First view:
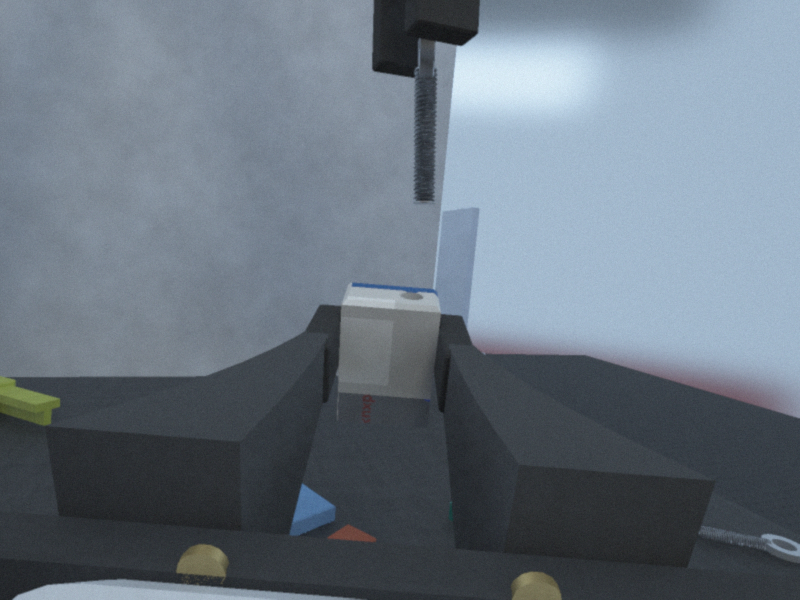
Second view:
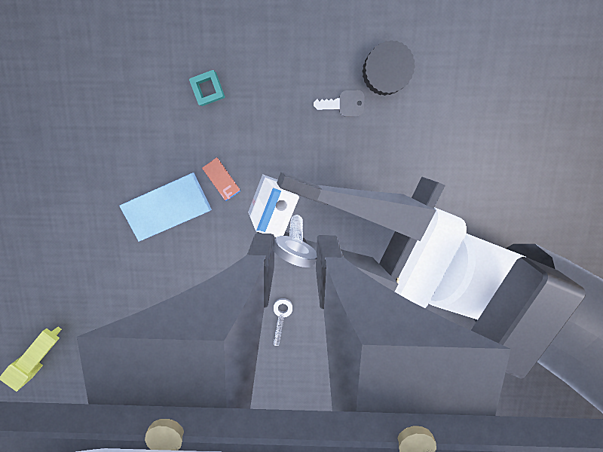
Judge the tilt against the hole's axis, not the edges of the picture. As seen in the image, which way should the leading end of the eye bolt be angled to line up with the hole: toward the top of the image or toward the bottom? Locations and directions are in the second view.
top

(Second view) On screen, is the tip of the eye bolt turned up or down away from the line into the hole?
down

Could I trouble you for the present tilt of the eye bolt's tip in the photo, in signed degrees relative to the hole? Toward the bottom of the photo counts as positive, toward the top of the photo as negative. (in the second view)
+2°

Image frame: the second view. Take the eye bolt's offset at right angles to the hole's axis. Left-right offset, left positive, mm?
-2 mm

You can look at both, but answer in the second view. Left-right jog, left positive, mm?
2 mm

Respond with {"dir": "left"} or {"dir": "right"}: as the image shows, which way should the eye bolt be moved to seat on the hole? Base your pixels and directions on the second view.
{"dir": "left"}

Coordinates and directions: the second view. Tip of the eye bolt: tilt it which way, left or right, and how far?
15° to the left
